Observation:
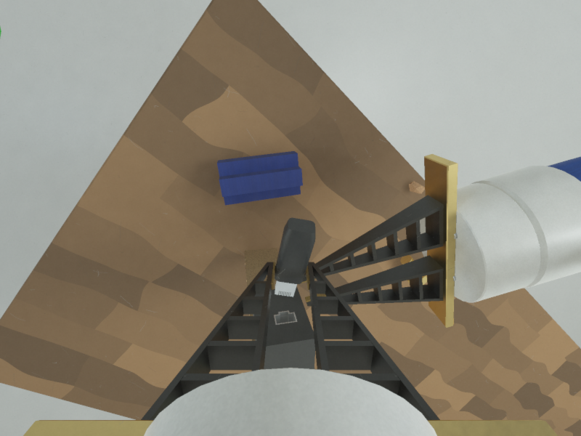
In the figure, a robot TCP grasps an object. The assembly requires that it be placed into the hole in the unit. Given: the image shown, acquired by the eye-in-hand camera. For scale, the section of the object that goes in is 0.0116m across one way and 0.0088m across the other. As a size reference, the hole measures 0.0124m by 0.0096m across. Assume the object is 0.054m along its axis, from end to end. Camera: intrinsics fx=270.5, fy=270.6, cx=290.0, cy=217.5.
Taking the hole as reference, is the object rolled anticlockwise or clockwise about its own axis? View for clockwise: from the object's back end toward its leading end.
clockwise
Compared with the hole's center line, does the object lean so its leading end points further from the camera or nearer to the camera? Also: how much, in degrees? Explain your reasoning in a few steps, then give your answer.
If it were straight, the object would be seen about 53° from end-on
It's seen about 39° from end-on
Its back end leans 53 - 39 = 14° nearer to the camera, so its leading end points further from the camera
Answer: 14 degrees further
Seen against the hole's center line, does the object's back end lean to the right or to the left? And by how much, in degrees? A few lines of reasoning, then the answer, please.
Leading end at (284, 291)
50 mm back along its center line: (300, 230)
If it were straight, that would be at (283, 217)
The difference has a component of 16.0 px to the right
At about 1.86 px/mm, that's 16.0 / 1.86 = 8.6 mm
Its back end leans asin(8.6 / 50) = 10° that way, so its leading end points to the left
Answer: 10 degrees right
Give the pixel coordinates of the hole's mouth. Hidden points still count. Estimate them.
(285, 318)
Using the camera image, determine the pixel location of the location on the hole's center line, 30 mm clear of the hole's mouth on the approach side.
(285, 279)
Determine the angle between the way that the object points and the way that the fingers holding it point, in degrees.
74
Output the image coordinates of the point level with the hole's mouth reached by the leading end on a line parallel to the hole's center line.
(284, 315)
